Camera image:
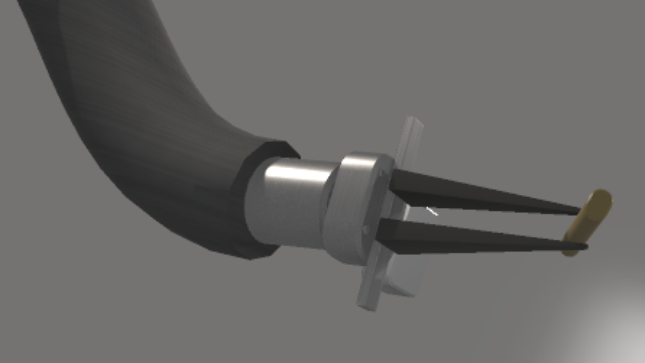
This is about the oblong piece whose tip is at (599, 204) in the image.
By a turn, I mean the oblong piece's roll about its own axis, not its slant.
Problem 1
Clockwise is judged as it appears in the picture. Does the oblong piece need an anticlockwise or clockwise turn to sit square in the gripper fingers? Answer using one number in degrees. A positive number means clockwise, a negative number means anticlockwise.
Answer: -18.3
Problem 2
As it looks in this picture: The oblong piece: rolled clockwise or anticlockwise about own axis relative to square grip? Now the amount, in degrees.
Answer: clockwise, 18.3°
